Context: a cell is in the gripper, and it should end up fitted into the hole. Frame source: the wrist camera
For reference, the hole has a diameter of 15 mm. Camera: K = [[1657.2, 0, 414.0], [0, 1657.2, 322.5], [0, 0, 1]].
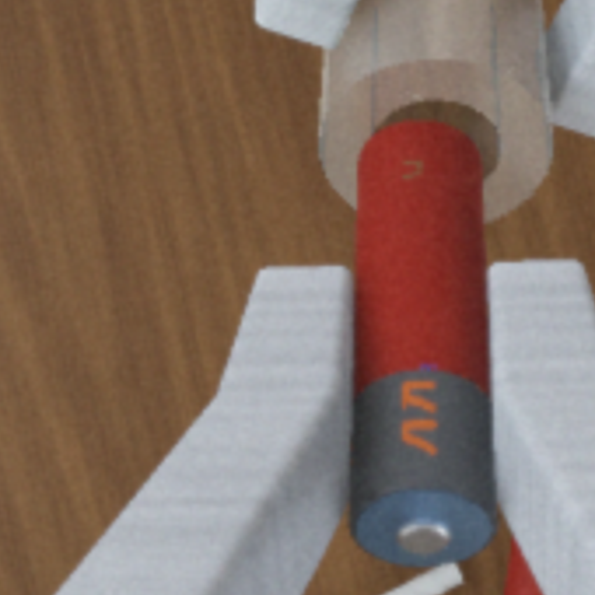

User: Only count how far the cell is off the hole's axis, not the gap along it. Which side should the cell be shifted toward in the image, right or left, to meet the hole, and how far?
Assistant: Right, 1.8 mm
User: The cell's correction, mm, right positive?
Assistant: 1.8 mm
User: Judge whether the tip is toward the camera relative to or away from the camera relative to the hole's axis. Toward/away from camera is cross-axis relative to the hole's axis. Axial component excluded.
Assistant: away
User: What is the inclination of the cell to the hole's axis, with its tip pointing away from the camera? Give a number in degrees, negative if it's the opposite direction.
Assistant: -1
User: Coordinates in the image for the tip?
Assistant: (419, 163)
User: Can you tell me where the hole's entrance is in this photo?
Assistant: (435, 149)
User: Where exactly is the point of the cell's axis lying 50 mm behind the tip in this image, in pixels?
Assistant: (423, 530)
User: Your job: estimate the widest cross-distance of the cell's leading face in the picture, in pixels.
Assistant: 124 px
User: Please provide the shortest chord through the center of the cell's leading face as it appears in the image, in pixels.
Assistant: 89 px
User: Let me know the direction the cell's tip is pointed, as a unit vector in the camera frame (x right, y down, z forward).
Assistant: [-0.01, -0.76, 0.65]
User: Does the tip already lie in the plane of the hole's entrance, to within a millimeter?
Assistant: yes
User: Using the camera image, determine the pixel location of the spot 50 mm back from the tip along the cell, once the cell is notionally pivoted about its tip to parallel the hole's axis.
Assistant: (419, 526)
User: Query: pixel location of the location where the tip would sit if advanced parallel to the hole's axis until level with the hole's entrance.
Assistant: (419, 162)
